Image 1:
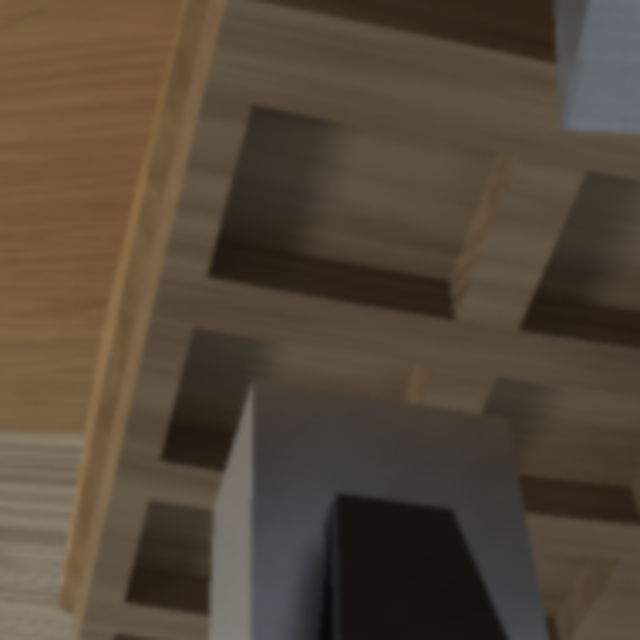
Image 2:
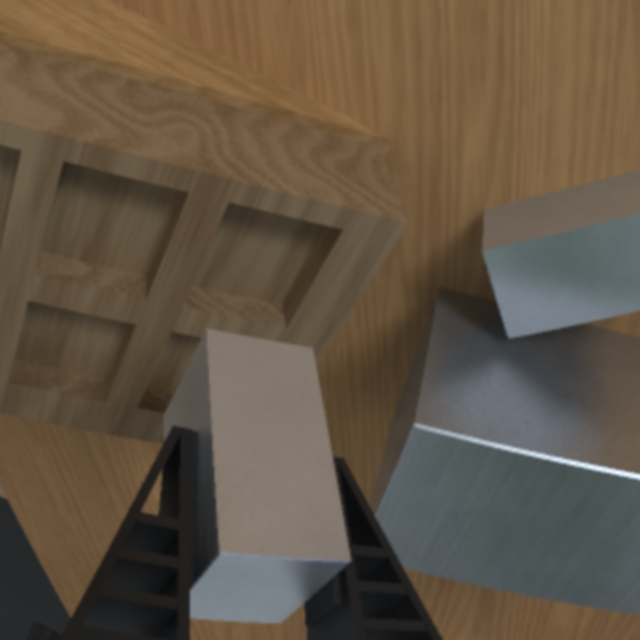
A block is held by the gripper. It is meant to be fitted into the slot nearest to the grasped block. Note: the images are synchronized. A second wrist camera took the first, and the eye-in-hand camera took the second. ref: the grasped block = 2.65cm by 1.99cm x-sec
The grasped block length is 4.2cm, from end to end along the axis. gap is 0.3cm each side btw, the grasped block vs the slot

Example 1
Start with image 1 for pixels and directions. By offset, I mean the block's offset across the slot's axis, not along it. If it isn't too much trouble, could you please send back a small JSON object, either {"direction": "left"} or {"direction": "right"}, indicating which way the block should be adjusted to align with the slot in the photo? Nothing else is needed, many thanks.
{"direction": "right"}
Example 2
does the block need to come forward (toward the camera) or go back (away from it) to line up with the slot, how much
forward, 7.6 mm
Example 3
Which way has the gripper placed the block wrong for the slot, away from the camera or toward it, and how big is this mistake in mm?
Away from the camera, 7.6 mm.
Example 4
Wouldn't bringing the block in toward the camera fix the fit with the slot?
Yes
